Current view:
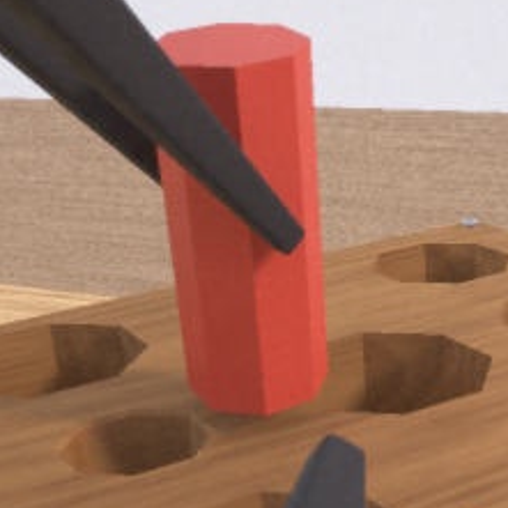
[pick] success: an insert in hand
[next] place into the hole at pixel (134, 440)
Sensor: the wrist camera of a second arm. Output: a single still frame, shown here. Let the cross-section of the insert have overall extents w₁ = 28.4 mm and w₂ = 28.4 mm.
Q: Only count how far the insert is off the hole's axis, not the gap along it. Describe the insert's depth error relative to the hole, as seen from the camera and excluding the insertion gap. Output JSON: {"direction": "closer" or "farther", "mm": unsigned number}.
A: {"direction": "farther", "mm": 8.1}
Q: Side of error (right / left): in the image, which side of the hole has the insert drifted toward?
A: Right
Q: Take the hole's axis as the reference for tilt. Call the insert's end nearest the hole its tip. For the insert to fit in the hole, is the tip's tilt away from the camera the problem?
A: Yes
